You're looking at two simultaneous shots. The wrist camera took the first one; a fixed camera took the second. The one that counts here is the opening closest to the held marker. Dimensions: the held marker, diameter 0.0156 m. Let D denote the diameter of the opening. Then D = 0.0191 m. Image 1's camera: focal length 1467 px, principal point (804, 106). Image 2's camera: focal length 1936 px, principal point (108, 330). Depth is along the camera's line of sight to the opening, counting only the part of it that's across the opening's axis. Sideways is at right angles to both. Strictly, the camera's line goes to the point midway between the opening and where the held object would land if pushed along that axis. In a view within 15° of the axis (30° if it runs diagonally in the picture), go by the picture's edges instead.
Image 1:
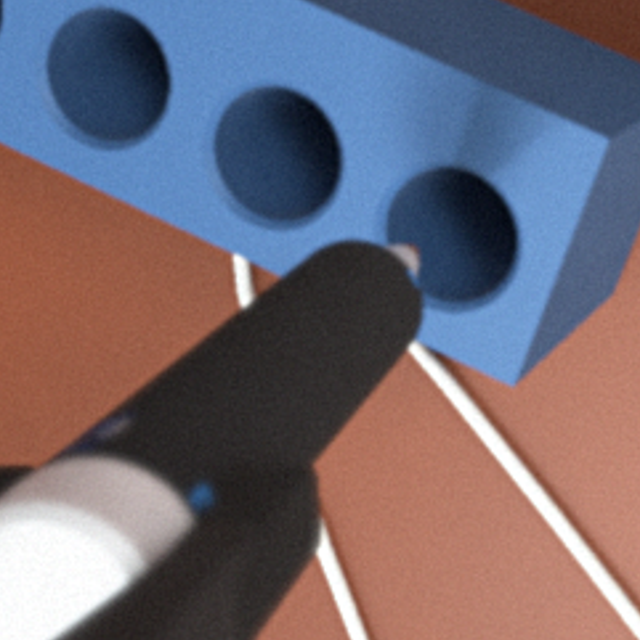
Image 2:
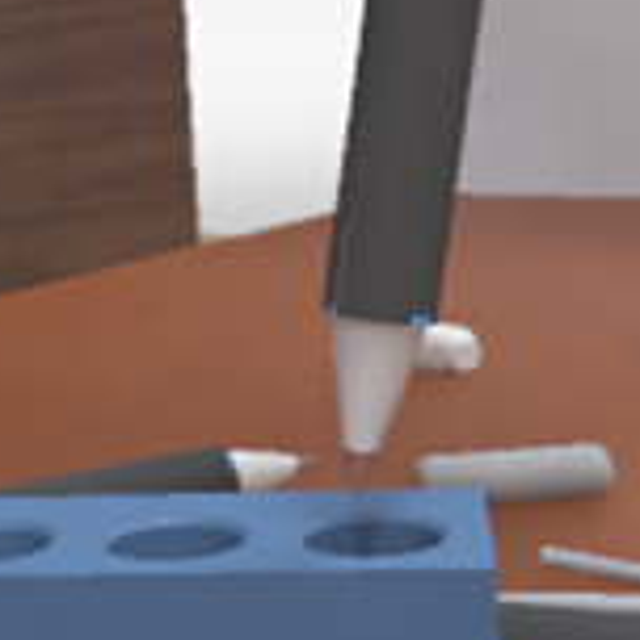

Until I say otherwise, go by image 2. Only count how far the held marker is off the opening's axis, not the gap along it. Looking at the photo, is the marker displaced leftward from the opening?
Yes
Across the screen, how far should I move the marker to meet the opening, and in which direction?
2.0 mm to the right
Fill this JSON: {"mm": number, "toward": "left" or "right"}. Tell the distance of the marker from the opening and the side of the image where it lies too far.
{"mm": 2.0, "toward": "left"}
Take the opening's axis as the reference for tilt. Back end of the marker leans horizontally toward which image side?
Right
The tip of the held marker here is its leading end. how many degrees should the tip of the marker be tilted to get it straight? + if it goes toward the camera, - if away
-4.2°
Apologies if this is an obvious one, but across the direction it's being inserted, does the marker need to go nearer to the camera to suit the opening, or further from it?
further
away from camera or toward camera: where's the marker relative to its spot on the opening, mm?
toward camera, 1.0 mm
